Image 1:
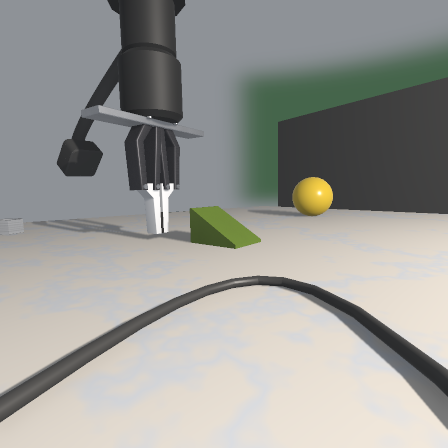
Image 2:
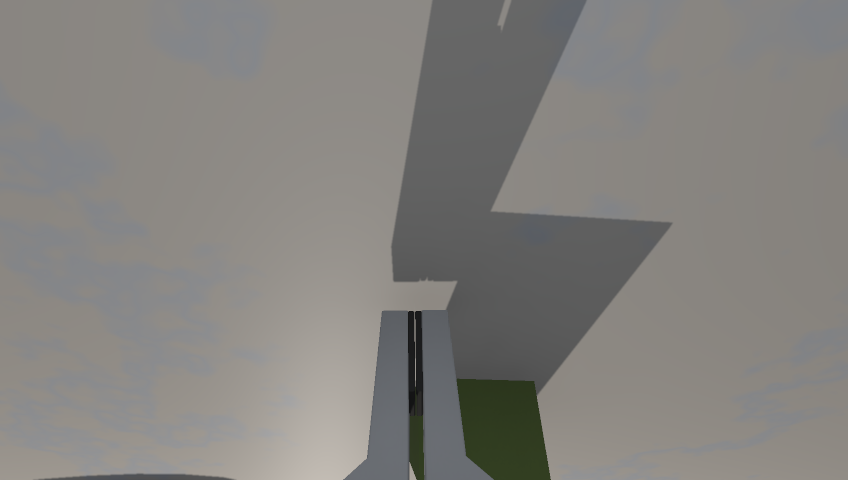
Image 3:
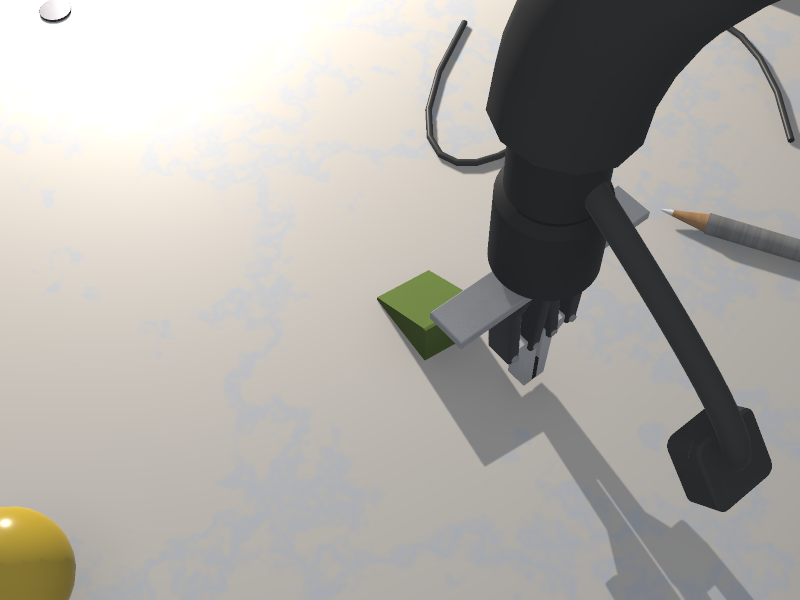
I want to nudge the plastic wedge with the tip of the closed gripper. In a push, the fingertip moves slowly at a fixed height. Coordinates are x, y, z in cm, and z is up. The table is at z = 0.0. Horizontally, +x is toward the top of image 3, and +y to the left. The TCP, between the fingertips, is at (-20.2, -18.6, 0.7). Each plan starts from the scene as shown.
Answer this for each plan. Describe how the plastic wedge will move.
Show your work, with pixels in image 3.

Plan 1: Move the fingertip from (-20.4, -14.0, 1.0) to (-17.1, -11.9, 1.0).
Center of mass: (433, 313)
Path: (448, 371) to (411, 324)
Looking along the push, its line passes 1.5 cm left of the center of mass.
Pushing on the left turns it clockwise.
Answer: It slides, and turns clockwise by about 30° (seen from above).

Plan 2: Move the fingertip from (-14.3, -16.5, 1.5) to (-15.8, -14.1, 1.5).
Center of mass: (433, 313)
Path: (486, 281) to (448, 302)
The line of the push goes through the center of mass.
That leaves almost no lever to turn it.
Answer: It slides along with almost no turn.

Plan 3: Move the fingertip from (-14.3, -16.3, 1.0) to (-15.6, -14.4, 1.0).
Center of mass: (433, 313)
Path: (483, 287) to (453, 305)
Looking along the push, its line passes 0.1 cm left of the center of mass.
That leaves almost no lever to turn it.
Answer: It slides along with almost no turn.

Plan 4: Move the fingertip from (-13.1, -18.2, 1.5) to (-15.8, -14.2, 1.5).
Center of mass: (433, 313)
Path: (514, 266) to (449, 302)
The line of the push goes through the center of mass.
That leaves almost no lever to turn it.
Answer: It slides along with almost no turn.

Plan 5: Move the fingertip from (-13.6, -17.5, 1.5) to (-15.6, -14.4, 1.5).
Center of mass: (433, 313)
Path: (502, 272) to (452, 299)
The line of the push goes through the center of mass.
That leaves almost no lever to turn it.
Answer: It slides along with almost no turn.
